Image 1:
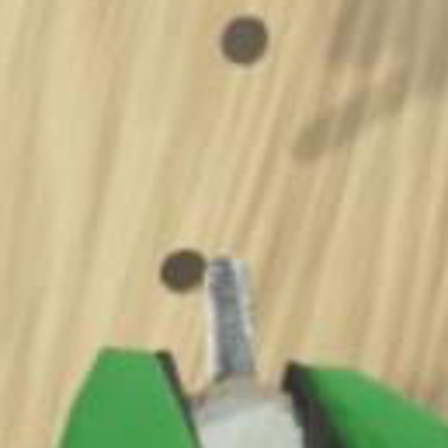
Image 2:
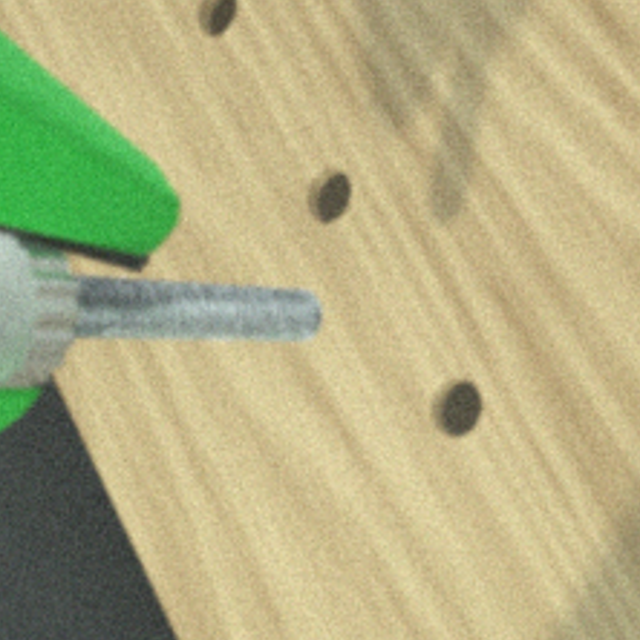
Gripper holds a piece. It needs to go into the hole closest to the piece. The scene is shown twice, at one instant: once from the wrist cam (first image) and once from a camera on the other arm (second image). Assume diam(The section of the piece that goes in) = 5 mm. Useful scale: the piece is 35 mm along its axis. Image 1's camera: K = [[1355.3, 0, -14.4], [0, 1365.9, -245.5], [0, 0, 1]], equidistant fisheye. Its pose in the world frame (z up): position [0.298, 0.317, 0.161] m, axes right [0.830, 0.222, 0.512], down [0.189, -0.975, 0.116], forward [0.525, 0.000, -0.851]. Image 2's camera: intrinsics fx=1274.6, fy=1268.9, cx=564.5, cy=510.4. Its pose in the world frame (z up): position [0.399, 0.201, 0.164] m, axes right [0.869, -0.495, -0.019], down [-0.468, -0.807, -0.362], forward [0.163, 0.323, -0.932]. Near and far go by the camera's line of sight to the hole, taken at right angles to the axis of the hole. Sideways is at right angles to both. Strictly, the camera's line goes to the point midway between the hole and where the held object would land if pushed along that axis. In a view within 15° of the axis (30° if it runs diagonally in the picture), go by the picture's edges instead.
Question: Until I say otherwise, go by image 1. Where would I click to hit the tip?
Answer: [226, 273]
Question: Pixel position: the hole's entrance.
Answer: [184, 272]
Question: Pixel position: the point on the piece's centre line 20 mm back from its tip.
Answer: [232, 365]
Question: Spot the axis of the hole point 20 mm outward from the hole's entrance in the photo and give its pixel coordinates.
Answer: [208, 335]
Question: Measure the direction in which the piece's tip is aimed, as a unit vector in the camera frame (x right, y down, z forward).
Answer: [0.13, -0.11, 0.99]
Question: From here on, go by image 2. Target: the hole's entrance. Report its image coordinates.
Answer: [456, 407]
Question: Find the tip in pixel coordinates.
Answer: [304, 315]
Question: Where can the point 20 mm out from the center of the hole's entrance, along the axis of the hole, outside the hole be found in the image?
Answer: [337, 378]
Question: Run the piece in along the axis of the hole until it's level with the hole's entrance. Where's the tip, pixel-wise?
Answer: [423, 351]
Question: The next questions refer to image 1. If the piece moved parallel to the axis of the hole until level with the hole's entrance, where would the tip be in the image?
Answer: [200, 216]
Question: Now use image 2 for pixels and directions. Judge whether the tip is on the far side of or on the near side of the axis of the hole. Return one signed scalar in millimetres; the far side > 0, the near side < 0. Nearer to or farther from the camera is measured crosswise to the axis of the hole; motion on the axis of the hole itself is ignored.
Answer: 6
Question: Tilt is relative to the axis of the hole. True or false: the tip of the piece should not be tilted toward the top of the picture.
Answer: True
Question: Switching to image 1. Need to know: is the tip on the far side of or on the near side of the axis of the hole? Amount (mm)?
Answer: 6 mm to the near side
